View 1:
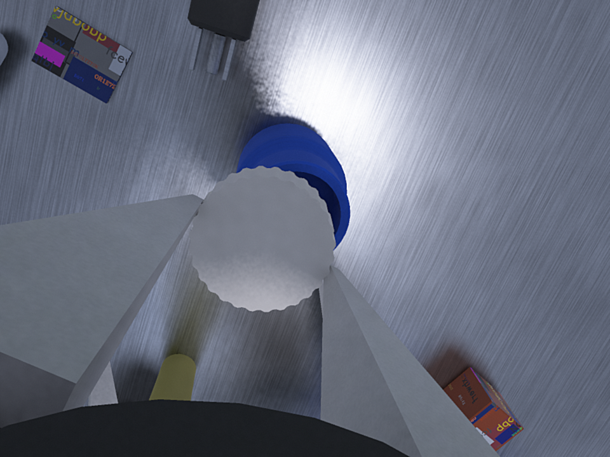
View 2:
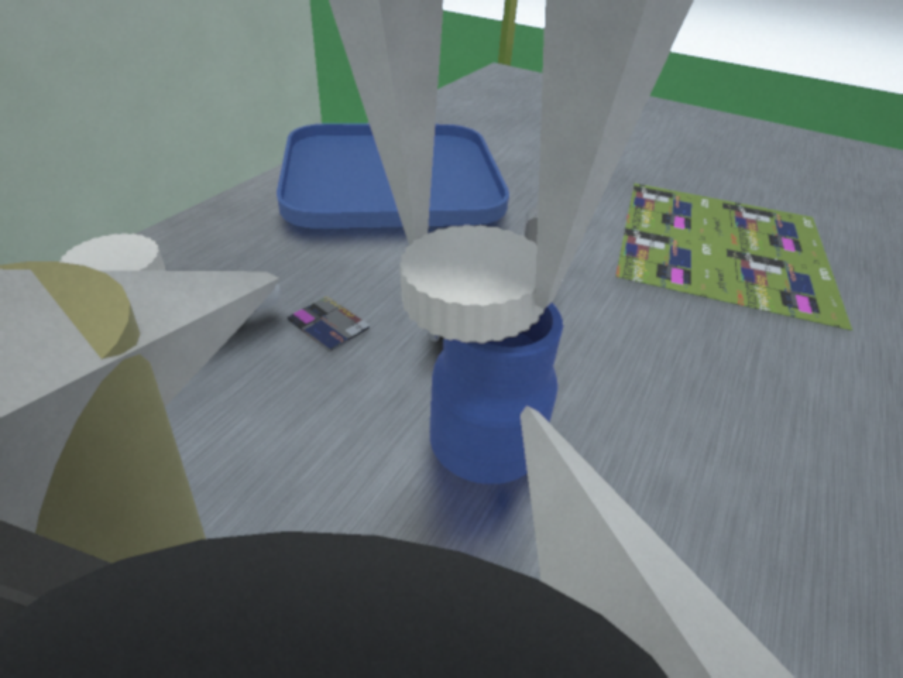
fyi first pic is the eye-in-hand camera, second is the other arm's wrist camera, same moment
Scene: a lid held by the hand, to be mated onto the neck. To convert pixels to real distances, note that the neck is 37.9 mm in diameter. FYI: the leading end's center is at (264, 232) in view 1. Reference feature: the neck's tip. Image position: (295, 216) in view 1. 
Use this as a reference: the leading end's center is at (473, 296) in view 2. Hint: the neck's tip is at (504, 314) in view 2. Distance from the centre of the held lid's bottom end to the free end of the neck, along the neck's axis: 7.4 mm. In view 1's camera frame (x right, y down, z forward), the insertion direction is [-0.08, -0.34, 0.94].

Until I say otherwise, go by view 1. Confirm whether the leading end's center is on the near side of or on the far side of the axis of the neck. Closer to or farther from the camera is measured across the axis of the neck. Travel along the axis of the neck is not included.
far side
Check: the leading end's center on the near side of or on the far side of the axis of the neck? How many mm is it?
2 mm to the far side
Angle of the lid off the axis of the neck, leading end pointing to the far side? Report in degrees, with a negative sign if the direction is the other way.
1
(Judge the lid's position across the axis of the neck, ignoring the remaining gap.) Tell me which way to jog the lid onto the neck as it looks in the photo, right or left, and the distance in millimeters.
Right, 11 millimeters
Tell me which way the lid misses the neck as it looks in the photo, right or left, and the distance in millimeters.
Left, 11 millimeters
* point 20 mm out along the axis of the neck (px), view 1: (299, 237)
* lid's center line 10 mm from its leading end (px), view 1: (263, 243)
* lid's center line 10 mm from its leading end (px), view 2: (474, 269)
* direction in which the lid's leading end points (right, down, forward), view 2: [0.00, 0.77, 0.64]
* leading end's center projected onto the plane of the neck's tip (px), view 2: (471, 315)
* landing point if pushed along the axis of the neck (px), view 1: (264, 224)
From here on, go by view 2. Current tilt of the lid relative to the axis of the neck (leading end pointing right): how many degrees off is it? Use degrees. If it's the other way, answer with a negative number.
3
